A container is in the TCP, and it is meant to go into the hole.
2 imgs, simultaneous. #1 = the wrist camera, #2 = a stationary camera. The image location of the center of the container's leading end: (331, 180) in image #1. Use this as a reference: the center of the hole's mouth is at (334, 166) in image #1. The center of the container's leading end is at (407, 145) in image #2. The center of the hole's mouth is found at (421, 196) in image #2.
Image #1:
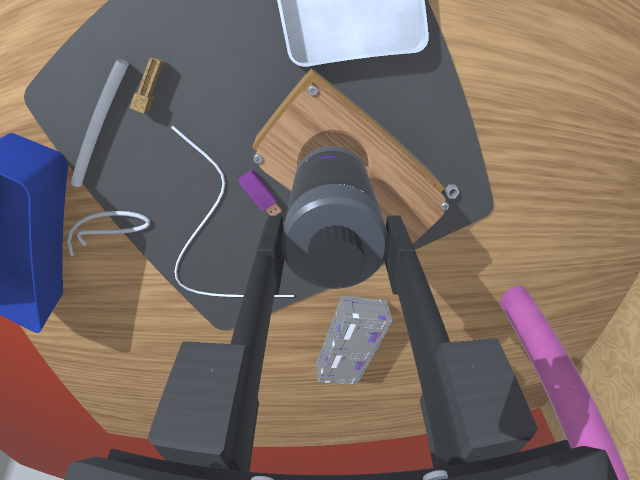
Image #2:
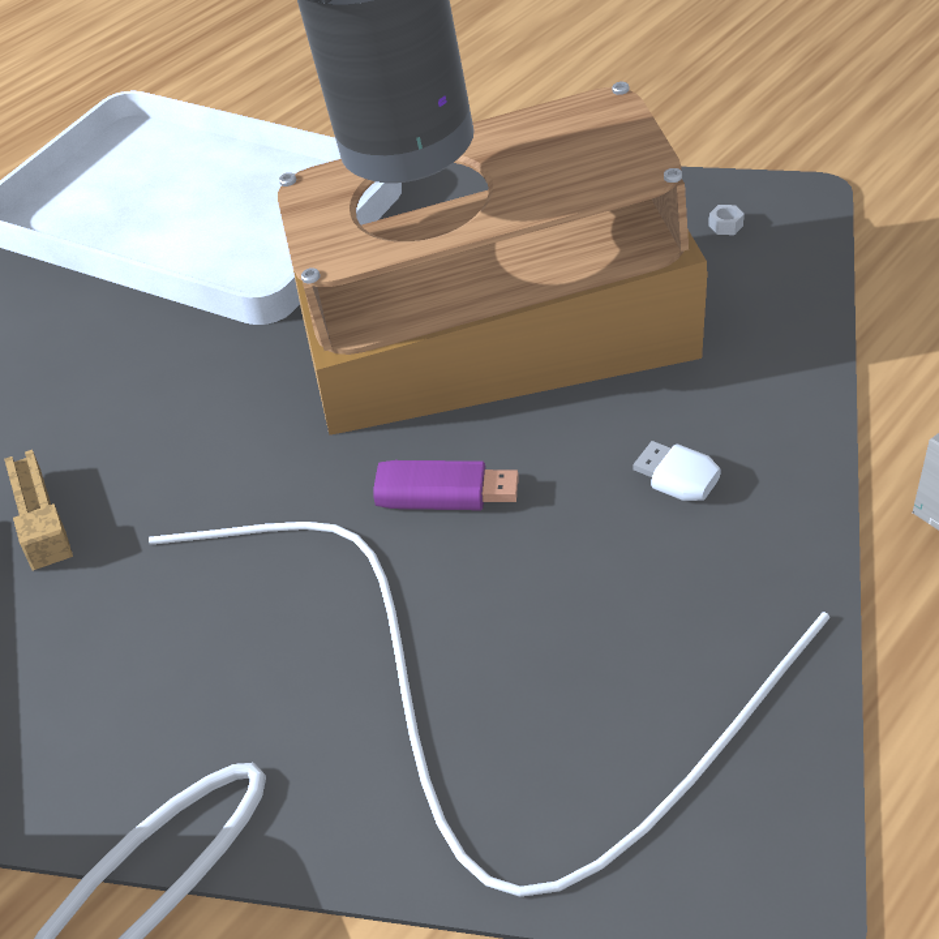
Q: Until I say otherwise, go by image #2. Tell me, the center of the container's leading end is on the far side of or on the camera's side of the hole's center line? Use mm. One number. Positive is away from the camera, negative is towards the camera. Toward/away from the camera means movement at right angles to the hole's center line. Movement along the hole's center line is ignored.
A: -3

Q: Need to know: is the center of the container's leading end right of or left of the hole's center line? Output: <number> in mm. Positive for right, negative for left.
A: -1
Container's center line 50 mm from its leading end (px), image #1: (333, 214)
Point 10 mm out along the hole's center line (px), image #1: (334, 170)
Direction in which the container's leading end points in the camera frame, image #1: [0.00, -0.52, 0.85]
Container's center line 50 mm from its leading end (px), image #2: (377, 16)
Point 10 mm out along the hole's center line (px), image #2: (415, 173)
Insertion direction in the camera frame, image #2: [0.16, 0.68, 0.72]
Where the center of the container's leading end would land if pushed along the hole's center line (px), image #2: (420, 201)
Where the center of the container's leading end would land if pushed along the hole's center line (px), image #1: (330, 168)
